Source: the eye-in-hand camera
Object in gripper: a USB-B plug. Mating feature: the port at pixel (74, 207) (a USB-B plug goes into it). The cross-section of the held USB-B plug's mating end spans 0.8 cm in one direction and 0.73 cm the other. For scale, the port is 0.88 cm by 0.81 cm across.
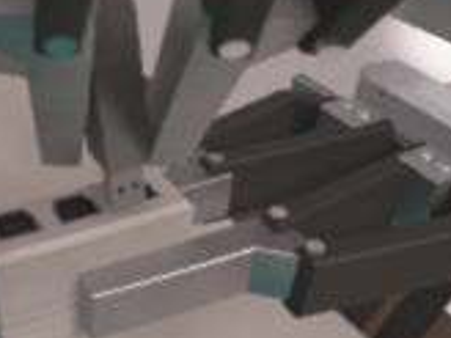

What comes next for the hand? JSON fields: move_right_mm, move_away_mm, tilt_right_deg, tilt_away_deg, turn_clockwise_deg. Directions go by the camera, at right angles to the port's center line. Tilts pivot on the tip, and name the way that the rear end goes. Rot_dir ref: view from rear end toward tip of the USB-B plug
{"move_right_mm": -11.4, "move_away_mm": -1.5, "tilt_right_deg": 6, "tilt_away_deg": -2, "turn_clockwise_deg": -3}
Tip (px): (123, 201)
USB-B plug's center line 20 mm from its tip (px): (115, 125)
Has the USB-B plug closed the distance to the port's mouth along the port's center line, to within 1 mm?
Yes
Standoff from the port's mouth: 0.6 mm
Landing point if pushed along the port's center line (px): (123, 203)
